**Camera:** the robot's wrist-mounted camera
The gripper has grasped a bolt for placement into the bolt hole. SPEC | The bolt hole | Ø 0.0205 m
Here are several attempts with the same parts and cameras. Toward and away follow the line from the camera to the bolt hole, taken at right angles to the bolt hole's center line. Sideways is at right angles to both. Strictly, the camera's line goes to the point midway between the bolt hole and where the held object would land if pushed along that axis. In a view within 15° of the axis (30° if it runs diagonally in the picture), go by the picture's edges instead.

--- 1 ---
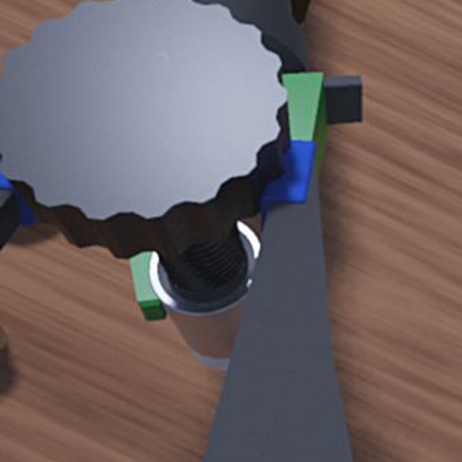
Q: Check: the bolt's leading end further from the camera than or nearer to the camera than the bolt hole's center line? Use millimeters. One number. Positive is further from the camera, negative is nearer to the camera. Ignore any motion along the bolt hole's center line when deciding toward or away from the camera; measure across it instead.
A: 0.1
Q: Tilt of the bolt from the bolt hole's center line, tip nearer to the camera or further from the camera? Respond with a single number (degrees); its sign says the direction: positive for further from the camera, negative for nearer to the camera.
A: 0
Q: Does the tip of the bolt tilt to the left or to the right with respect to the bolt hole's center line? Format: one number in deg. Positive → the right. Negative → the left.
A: 0
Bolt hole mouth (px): [206, 262]
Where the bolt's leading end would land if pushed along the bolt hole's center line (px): [207, 262]

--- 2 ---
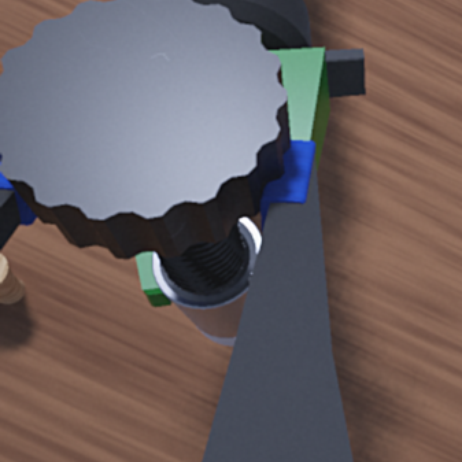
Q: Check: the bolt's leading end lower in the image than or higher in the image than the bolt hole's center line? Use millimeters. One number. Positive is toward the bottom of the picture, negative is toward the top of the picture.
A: 1.8
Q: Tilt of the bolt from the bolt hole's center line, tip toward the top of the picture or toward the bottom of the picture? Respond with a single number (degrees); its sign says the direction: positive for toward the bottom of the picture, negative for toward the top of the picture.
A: 6
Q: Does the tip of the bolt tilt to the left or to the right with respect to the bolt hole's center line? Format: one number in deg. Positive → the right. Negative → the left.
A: -1
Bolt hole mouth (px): [208, 255]
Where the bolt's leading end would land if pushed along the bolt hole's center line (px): [208, 262]

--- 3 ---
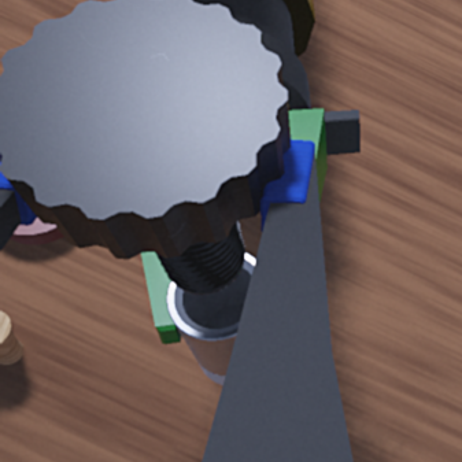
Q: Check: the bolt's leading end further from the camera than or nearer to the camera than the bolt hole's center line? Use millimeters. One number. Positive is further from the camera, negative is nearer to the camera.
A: 0.0
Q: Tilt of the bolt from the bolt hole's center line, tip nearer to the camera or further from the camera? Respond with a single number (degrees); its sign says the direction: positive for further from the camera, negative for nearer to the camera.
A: 0
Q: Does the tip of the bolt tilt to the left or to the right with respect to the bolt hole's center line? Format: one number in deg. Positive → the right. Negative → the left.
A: 0
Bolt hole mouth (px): [218, 292]
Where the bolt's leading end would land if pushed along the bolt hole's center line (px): [218, 292]
